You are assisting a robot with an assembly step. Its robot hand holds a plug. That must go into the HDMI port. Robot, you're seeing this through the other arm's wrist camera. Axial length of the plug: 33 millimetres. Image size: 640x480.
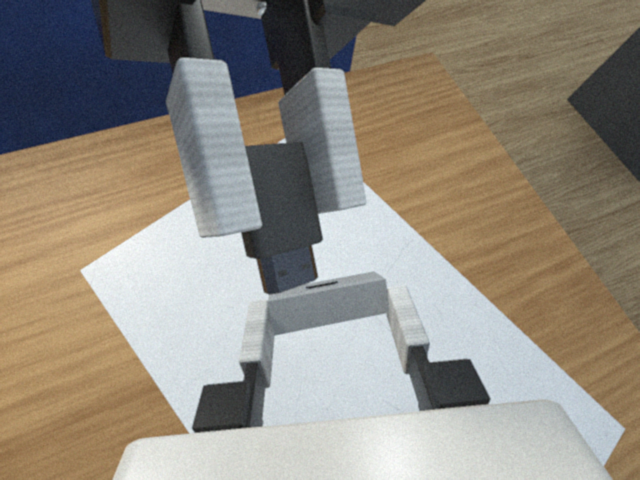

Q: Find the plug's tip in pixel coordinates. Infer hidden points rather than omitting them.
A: [293, 285]
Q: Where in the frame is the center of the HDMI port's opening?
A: [321, 285]
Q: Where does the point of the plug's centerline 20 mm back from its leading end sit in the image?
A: [276, 204]
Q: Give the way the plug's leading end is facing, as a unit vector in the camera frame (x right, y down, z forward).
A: [0.19, 0.97, 0.12]
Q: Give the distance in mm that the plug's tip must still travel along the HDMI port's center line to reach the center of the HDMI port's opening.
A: 16 mm
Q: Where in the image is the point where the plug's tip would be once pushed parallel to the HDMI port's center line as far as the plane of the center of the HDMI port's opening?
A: [305, 349]
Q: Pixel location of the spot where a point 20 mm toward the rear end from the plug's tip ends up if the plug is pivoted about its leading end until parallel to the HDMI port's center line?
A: [279, 203]
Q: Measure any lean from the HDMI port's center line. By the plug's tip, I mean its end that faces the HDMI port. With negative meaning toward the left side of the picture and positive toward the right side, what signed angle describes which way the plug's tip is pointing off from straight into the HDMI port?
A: +2°
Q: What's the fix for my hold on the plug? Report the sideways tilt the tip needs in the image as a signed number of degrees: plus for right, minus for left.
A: -2°
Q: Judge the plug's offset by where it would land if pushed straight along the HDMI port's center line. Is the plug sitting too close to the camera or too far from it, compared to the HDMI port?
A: Too close
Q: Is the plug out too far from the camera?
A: No
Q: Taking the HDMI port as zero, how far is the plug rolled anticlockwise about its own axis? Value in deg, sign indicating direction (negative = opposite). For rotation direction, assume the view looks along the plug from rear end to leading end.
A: +26
